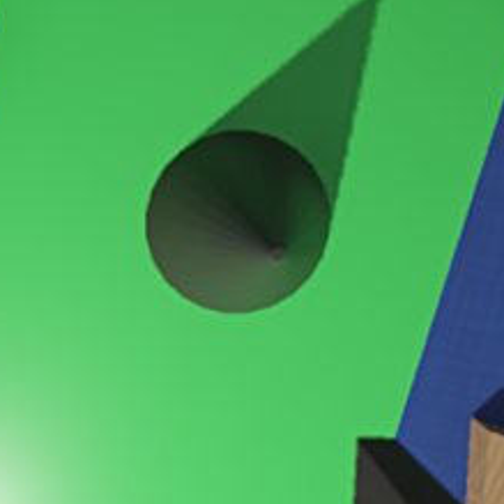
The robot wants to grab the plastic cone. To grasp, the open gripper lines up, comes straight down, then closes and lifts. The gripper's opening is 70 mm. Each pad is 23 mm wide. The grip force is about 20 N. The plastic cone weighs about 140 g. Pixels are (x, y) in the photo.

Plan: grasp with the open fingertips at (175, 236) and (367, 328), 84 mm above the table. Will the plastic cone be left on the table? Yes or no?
Yes
